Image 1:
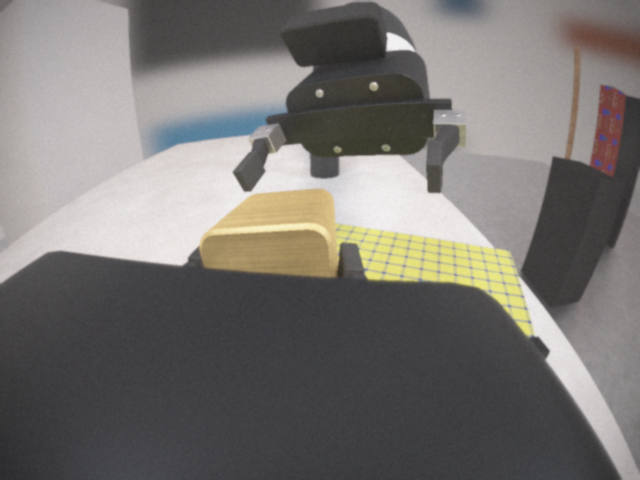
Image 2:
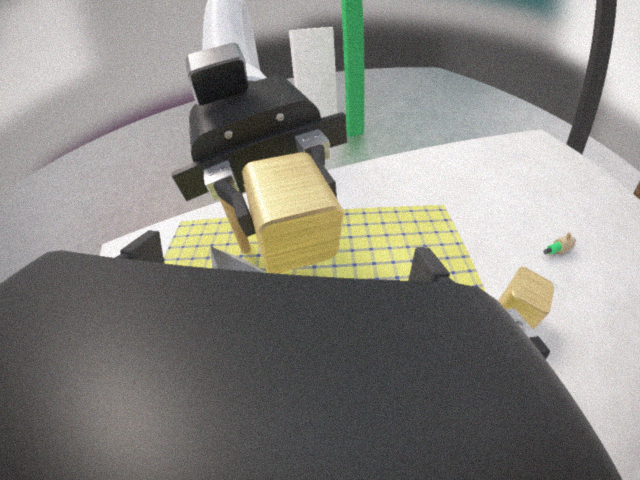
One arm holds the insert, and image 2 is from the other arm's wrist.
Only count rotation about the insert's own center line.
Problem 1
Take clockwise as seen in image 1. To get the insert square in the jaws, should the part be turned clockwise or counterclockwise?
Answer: Clockwise

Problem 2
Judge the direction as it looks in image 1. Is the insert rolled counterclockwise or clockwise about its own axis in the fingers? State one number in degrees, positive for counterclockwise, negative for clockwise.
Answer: 8
